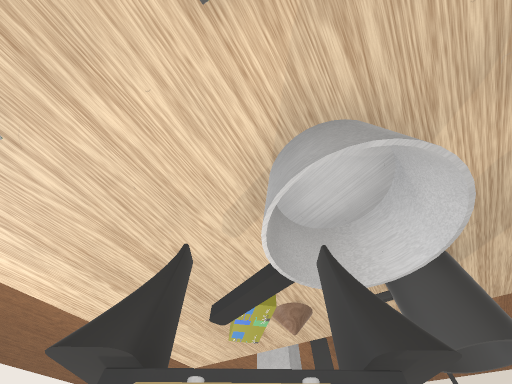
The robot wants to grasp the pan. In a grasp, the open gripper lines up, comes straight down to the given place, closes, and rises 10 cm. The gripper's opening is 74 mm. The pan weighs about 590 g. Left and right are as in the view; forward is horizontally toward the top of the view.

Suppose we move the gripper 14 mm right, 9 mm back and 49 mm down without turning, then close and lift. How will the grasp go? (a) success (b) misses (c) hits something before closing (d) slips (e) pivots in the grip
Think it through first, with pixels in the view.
Open fingertips: (226, 212) and (319, 213)
Their height above the table: 43 mm
Way in: clear.
The fingers overlap it by 26 mm from their tips.
Width at the pads: 6 mm
Once gripped, the pads press on it head-on.
Weight: about 590 g
Center of mass: (333, 204), 60 mm horizontally from the middle of where it's gripped
The pads can hold that.
Answer: a
